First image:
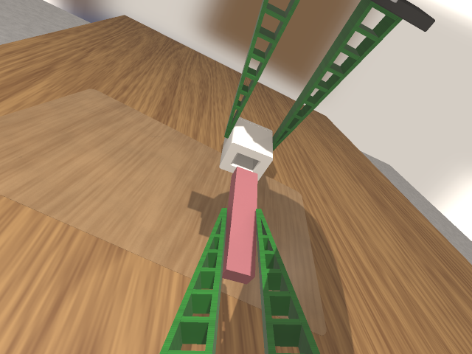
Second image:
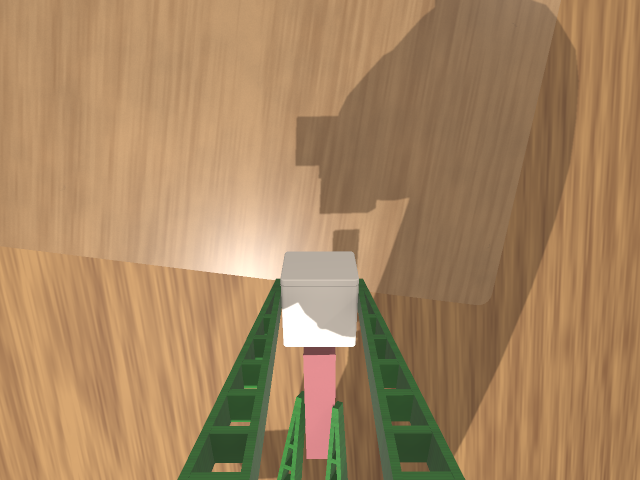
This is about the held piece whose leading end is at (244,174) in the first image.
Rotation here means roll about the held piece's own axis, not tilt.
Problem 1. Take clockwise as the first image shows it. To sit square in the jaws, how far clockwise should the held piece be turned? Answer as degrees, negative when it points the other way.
-23

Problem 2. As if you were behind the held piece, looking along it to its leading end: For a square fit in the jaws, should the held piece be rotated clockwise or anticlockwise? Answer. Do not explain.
Anticlockwise

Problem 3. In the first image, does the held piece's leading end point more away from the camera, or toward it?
Away

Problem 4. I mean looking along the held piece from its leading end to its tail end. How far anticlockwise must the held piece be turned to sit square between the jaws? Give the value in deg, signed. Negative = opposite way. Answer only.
-23
